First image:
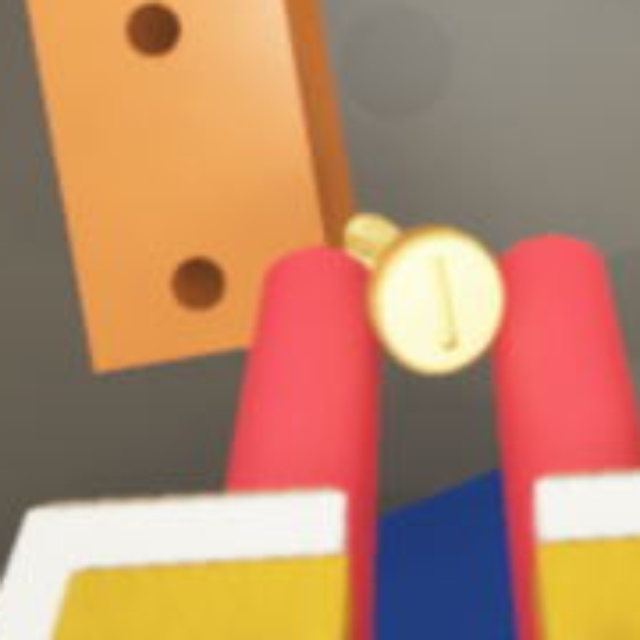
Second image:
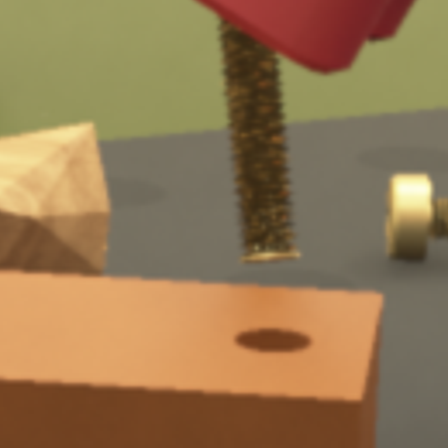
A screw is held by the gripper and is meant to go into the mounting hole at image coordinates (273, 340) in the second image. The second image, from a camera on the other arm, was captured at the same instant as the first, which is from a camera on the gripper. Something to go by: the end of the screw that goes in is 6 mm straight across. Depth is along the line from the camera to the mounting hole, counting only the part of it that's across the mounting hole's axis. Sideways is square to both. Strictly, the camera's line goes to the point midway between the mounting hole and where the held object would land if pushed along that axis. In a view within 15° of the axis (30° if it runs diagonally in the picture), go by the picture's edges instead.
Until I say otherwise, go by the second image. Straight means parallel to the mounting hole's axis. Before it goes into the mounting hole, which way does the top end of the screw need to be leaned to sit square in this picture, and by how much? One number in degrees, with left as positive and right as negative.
-7.2°
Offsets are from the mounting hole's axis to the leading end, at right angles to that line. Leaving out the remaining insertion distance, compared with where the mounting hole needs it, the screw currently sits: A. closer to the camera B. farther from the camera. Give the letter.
B
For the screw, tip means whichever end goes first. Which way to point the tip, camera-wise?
Away from the camera.
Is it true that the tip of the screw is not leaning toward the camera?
No
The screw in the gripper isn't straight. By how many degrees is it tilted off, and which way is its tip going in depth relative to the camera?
18.7°, tip toward the camera
